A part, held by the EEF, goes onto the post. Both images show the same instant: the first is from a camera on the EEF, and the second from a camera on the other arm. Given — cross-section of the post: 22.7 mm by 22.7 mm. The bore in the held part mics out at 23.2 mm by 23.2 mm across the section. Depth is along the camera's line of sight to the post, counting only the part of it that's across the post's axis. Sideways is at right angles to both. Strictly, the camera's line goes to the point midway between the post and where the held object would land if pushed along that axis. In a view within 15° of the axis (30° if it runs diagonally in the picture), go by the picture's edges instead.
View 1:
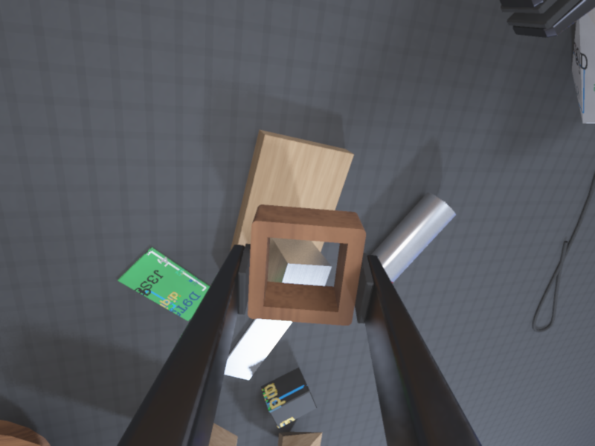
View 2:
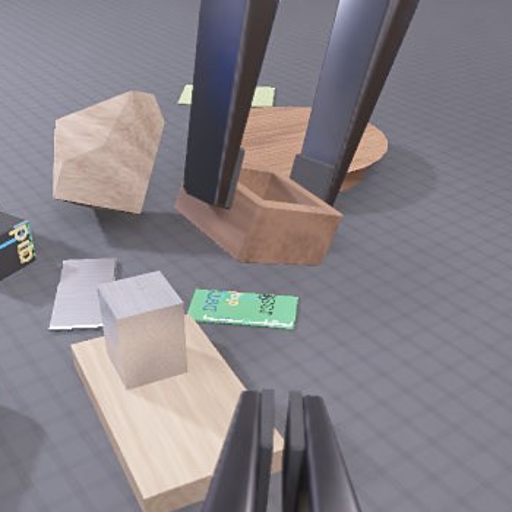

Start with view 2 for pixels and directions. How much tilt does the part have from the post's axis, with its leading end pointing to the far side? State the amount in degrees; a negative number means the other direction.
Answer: -7

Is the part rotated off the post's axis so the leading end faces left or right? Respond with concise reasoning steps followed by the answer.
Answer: Leading end at (248, 236)
10 mm back along its center line: (260, 204)
If it were straight, that would be at (248, 204)
The difference has a component of 12.6 px right
At about 3.58 px/mm, that's 12.6 / 3.58 = 3.5 mm
Its rear end leans asin(3.5 / 10) = 20° that way, so its leading end points left
=> Left

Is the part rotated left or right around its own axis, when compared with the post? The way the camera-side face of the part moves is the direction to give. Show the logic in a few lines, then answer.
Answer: Across its leading end, its midline runs from (216, 211) to (283, 264)
Matched to the post, that would run from (224, 212) to (274, 264)
So it's rolled about 11° right
=> Right

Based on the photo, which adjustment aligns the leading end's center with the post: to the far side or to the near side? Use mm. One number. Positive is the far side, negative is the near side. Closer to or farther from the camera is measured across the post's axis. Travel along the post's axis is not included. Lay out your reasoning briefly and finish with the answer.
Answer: View 2: leading end at (248, 236), post at (139, 293)
View 1: leading end at (303, 253), post at (303, 285)
Let g be the gap along the axis, d the offset away from view 2's camera, and s the offset to the right in view 2
s ≈ 34.5 mm
In view 2 it looks 13.3 mm out along the axis: 0.85 g + 0.53 d - 0.05 s = 13.3
In view 1 it looks 5.7 mm across the axis (right is positive): -0.89 d - 0.45 s = 5.7
Solving: g = 32.5 mm, d = -23.8 mm
=> 23.8
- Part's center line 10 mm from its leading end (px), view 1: (304, 267)
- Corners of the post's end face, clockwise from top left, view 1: (288, 263), (331, 266), (317, 305), (275, 305)
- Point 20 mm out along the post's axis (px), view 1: (320, 312)
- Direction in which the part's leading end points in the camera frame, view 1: [0.01, -0.36, 0.93]
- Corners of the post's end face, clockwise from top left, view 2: (96, 285), (159, 270), (183, 302), (116, 319)
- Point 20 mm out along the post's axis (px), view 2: (133, 240)
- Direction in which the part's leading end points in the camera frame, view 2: [-0.35, 0.82, 0.44]
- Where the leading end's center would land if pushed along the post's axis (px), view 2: (247, 329)
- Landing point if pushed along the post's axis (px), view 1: (275, 213)
